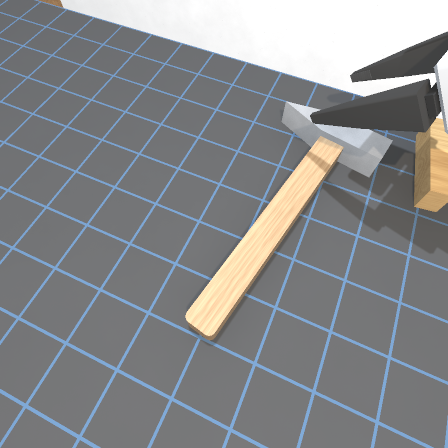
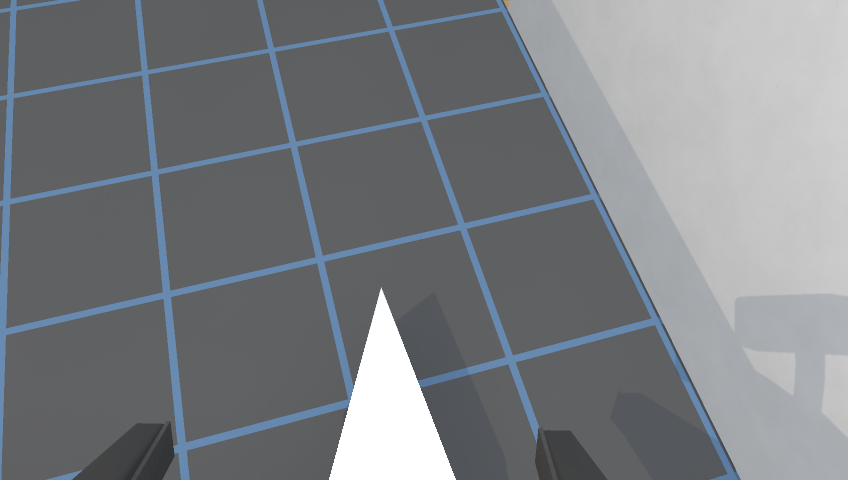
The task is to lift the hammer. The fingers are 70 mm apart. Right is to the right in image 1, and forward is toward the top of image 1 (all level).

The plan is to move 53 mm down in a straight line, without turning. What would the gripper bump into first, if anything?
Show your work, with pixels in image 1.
Path of the gripper's tip: (333, 96) to (318, 135)
Height above the table: 67 mm to 14 mm
After 44 mm, a finger hits the hammer at (308, 152).
Answer: The hammer
